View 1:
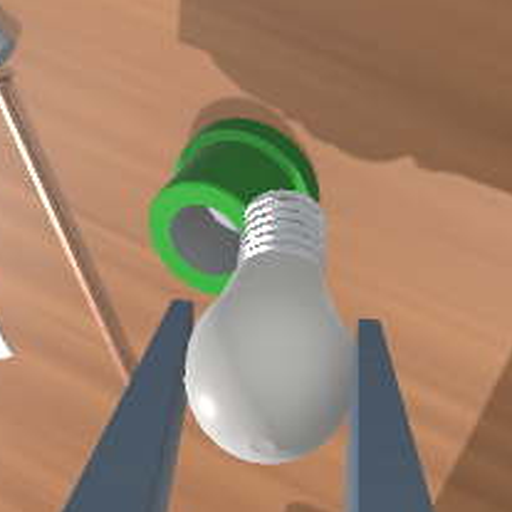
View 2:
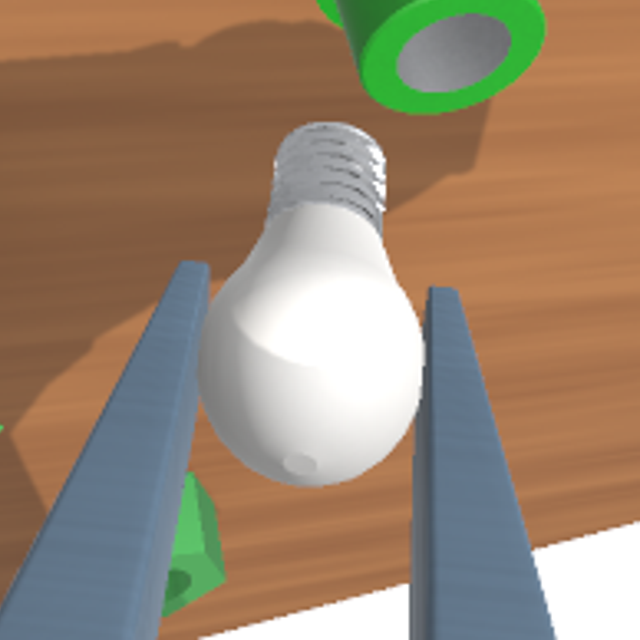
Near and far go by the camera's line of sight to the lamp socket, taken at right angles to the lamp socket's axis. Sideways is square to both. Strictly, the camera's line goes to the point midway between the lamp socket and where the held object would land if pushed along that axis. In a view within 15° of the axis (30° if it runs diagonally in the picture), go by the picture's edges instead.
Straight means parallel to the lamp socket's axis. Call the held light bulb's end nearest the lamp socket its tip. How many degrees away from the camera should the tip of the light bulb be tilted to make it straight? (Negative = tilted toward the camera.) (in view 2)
-14°
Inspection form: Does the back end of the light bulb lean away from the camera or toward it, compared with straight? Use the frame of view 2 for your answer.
The back end leans 14° toward the camera.
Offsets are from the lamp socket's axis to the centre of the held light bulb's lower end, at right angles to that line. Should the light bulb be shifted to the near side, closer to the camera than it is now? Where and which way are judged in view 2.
Yes
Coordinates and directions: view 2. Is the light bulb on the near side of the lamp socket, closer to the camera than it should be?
No
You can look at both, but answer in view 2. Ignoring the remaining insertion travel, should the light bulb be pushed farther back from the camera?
No.
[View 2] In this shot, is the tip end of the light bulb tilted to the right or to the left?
It's tilted to the right.
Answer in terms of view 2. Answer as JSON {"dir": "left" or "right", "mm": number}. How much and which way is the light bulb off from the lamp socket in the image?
{"dir": "left", "mm": 15.9}
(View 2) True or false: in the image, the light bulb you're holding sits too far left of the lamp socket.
True
